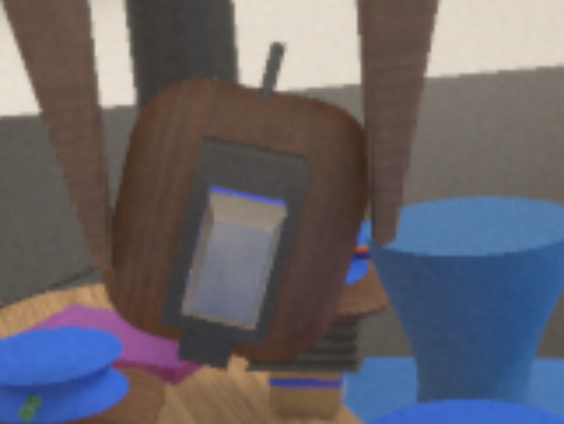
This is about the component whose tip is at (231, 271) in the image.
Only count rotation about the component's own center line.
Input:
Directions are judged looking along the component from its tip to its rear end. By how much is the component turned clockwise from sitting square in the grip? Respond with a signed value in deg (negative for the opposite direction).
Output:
18
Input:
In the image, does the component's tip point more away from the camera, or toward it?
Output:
Toward
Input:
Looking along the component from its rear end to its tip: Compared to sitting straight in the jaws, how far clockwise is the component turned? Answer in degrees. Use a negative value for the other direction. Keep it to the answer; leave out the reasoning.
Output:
-18
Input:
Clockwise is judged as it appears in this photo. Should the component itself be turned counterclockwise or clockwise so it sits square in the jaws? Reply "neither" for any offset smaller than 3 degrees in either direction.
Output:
Counterclockwise
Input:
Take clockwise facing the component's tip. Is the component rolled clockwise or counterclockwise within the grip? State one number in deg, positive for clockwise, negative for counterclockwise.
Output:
18
